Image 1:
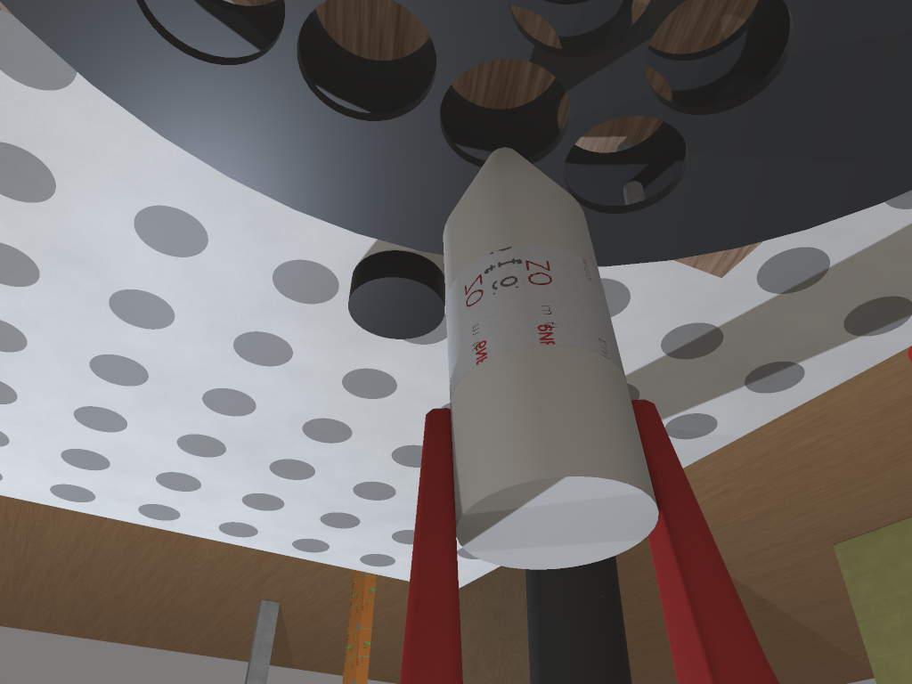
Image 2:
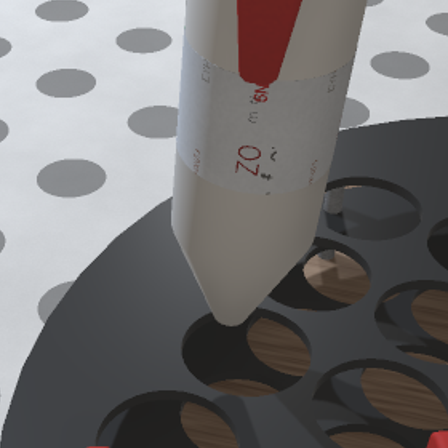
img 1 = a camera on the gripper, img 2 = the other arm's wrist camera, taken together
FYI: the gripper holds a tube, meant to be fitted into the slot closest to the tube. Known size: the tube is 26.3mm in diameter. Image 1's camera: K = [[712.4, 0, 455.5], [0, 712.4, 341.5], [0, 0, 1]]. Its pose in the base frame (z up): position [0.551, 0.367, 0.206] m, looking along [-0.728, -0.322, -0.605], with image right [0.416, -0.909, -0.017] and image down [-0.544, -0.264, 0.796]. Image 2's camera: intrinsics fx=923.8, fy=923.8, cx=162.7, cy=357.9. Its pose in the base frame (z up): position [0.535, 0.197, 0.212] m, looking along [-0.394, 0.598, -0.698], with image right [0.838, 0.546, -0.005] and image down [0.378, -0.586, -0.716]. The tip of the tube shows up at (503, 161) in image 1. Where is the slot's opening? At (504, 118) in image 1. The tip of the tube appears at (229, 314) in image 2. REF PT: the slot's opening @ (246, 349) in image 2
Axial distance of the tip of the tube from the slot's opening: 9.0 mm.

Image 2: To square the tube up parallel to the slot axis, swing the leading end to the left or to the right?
Right

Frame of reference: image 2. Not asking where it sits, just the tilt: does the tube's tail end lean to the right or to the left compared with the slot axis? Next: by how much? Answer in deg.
Right, 3°

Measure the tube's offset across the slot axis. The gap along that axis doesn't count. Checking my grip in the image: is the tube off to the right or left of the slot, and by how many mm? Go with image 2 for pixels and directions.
Left, 3.9 mm

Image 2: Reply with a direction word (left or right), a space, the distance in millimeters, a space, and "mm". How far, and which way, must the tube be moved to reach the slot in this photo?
right 3.9 mm

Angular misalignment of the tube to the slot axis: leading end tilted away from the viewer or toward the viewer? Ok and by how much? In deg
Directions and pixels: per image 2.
Away, 3°

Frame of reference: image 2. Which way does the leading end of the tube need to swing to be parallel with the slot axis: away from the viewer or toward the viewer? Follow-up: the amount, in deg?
Toward, 3°

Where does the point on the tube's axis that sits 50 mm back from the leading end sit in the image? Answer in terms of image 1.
(530, 346)

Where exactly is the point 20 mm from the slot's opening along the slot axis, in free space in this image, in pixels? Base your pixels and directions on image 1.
(507, 181)

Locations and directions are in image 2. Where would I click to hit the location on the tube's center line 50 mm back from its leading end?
(261, 96)

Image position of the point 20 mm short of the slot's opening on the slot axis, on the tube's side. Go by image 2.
(252, 274)

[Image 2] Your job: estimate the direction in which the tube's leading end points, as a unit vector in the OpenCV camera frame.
[-0.05, 0.67, 0.74]

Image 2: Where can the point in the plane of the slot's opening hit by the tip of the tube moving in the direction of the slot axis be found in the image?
(227, 346)

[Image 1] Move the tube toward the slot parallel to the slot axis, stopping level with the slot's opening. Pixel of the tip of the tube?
(502, 134)
